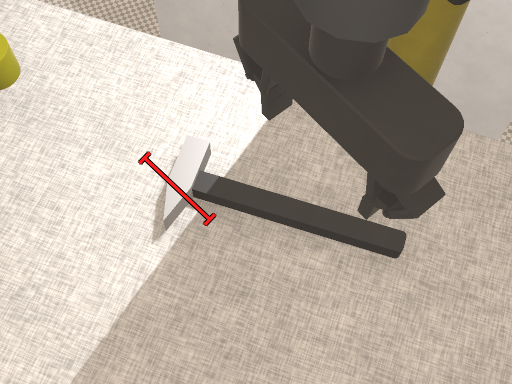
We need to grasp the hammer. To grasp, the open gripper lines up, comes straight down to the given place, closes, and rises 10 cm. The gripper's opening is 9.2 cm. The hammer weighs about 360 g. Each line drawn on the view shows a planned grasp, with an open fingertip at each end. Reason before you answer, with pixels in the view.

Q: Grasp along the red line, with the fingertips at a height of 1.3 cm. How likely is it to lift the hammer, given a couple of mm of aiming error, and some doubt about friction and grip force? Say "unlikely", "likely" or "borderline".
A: Open fingertips: (144, 158) and (209, 219)
Way in: clear.
The fingers overlap it by 1.0 cm from their tips.
Width at the pads: 3.0 cm
Once gripped, the pads press on it about 10° from head-on.
Weight: about 360 g
Center of mass: (199, 180), 2.2 cm horizontally from the middle of where it's gripped
The pads can hold that.
Answer: likely
